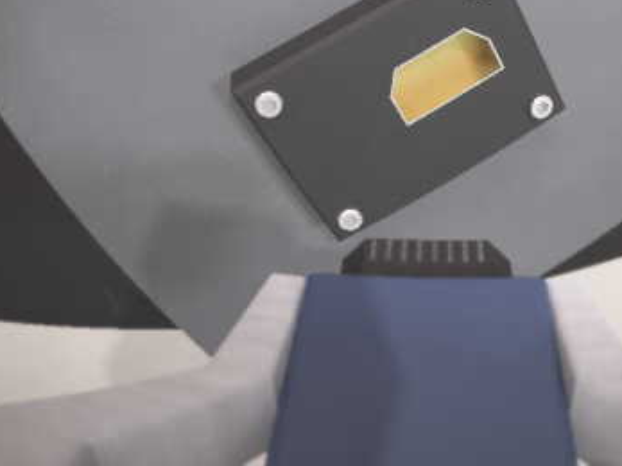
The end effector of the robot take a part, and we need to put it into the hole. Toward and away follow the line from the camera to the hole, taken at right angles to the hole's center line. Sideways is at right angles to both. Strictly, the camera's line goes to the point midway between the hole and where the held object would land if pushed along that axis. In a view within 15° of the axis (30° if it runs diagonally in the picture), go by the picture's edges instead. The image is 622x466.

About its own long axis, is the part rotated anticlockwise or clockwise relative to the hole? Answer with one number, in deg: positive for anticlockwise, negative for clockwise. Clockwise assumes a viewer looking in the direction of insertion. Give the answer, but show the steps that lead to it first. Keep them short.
Across its tip, its midline runs from (343, 263) to (509, 266)
Matched to the hole, that would run from (354, 286) to (504, 241)
So it's rolled about 27° clockwise
Answer: -27
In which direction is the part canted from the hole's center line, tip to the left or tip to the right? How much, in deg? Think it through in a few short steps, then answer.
Tip at (426, 266)
20 mm back along its center line: (423, 395)
If it were straight, that would be at (477, 374)
The difference has a component of 58.3 px to the left
At about 9.33 px/mm, that's 58.3 / 9.33 = 6.2 mm
Its rear end leans asin(6.2 / 20) = 18° that way, so its tip points to the right
Answer: Right, 18°
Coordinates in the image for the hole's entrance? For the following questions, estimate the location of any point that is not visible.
(443, 73)
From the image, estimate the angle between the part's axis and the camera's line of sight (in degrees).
48°
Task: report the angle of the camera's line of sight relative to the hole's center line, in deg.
27°
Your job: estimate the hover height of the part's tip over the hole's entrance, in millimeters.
47.9 mm
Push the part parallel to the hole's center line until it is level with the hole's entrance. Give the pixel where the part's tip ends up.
(362, 118)
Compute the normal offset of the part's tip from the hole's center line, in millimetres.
18.4 mm
